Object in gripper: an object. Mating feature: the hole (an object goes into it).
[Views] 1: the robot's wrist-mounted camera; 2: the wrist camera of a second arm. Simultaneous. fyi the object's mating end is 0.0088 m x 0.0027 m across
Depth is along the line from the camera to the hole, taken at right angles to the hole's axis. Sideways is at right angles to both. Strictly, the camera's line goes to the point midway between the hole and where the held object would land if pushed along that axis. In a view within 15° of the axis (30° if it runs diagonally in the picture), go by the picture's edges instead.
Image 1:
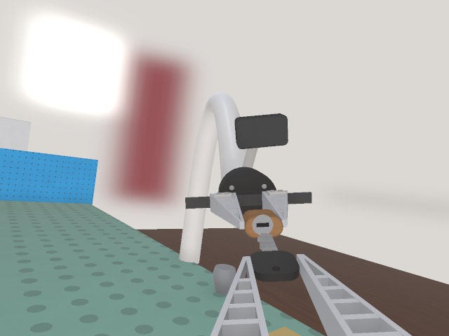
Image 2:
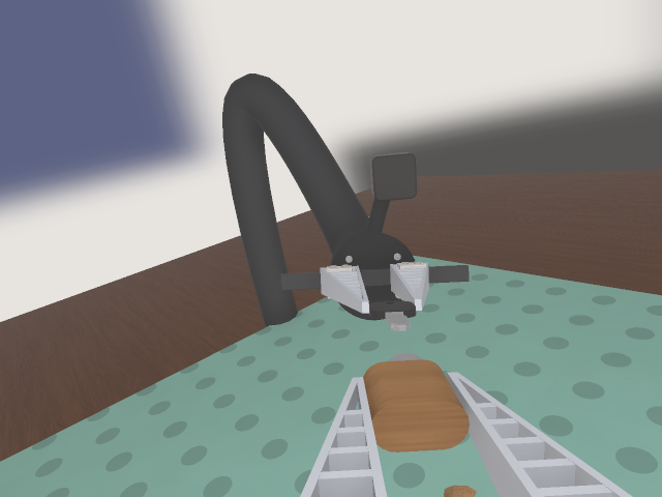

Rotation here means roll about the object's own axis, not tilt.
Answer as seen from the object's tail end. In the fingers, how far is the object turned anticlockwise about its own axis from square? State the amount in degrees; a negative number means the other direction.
0
